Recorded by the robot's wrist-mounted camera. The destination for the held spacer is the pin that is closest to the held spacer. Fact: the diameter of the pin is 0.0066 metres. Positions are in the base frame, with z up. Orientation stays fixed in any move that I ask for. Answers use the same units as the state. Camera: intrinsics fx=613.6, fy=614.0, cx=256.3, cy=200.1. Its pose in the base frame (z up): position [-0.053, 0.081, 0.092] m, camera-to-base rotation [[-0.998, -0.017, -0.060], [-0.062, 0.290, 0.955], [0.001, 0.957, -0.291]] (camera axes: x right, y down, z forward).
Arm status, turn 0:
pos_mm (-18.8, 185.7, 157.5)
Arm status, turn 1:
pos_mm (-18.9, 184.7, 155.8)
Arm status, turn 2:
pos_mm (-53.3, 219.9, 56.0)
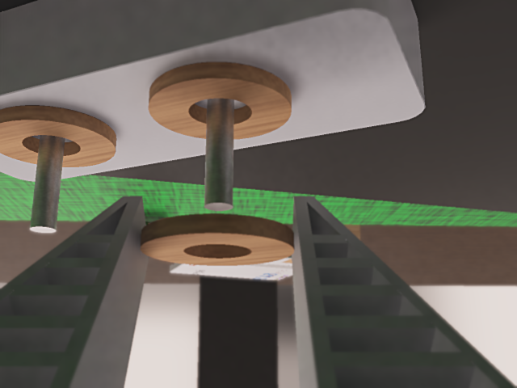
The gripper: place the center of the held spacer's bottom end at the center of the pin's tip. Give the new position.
(-53.3, 220.0, 49.7)
